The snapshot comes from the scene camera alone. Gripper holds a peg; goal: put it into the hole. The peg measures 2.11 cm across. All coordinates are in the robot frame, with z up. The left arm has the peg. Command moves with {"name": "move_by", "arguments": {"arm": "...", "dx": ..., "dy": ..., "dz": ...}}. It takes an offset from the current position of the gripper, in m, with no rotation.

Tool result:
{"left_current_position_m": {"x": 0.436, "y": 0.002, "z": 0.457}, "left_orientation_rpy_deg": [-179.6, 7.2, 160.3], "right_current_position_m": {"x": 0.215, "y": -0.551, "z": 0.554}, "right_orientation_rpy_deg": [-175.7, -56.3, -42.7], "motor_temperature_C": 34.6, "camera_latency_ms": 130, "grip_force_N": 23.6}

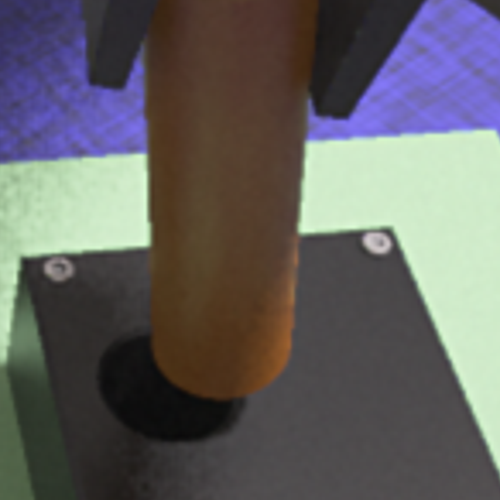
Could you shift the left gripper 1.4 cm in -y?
{"name": "move_by", "arguments": {"arm": "left", "dx": 0.000, "dy": -0.014, "dz": 0.000}}
